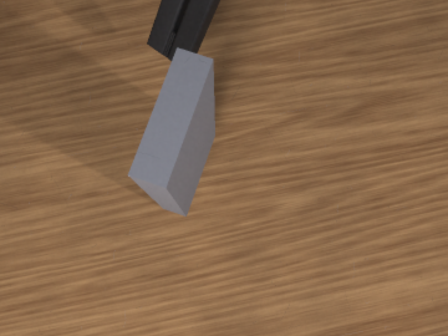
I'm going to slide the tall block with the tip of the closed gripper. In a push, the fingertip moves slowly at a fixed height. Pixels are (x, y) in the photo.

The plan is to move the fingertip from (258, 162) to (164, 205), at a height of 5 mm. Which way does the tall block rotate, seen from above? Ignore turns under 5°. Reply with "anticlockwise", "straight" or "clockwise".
clockwise
